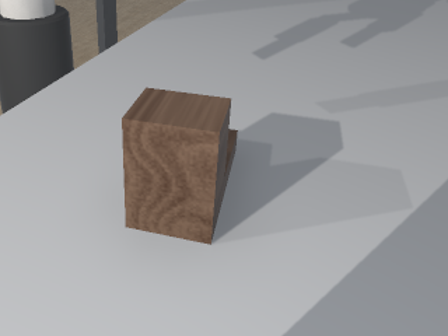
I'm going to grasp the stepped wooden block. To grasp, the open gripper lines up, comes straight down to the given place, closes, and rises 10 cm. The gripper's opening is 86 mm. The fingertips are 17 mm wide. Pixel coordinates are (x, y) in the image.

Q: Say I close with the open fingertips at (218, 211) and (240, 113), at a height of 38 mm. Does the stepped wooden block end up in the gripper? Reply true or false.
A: true
